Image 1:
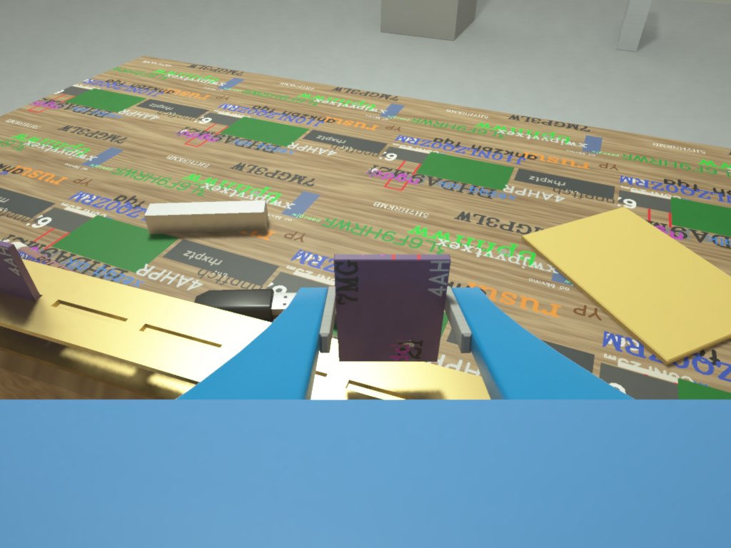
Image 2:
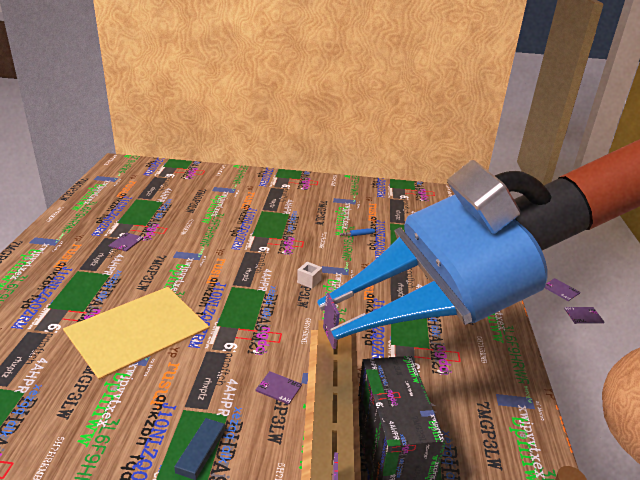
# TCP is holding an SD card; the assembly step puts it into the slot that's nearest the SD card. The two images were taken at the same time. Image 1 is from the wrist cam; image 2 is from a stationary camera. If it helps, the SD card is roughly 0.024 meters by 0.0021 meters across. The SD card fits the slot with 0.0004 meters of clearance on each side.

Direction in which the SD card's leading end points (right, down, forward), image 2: [-0.07, 0.85, 0.52]
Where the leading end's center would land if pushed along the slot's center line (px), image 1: (387, 377)
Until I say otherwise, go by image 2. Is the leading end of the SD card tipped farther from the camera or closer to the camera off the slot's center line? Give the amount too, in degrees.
0 deg
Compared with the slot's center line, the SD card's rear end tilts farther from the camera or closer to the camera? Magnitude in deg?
0 deg
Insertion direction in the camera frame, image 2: [-0.05, 0.85, 0.52]
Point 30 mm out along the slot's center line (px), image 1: (399, 307)
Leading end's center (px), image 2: (329, 338)
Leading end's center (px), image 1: (387, 359)
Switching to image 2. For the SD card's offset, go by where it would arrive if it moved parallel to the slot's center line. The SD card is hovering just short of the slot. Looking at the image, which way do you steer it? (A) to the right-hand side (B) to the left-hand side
A
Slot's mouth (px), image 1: (394, 397)
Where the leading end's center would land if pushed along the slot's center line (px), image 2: (328, 345)
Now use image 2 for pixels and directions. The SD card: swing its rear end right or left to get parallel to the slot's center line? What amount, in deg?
1 deg left
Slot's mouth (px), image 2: (335, 342)
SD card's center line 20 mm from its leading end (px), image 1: (390, 299)
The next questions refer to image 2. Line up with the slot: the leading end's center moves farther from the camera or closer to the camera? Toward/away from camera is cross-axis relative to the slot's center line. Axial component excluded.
Farther
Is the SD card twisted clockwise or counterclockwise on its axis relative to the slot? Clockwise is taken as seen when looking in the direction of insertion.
Counterclockwise
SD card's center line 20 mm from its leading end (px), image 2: (331, 316)
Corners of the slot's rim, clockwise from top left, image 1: (349, 379), (445, 406), (443, 415), (344, 388)
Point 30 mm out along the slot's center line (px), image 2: (338, 310)
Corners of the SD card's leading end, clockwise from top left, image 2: (322, 327), (325, 327), (335, 349), (333, 349)
